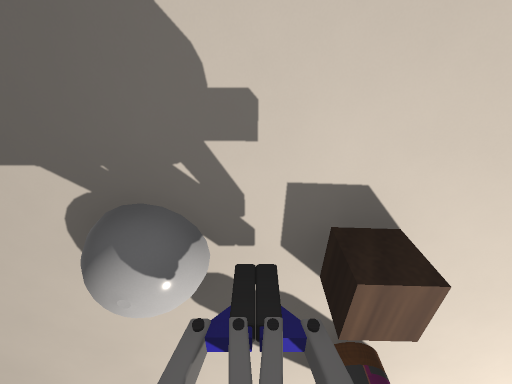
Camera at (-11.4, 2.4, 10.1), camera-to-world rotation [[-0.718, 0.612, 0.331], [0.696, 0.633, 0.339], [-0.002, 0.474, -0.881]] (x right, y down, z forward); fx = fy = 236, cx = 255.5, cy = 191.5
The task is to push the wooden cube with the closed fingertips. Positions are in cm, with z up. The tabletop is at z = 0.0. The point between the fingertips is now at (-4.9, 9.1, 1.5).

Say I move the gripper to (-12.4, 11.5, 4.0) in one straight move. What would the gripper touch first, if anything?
The wooden cube
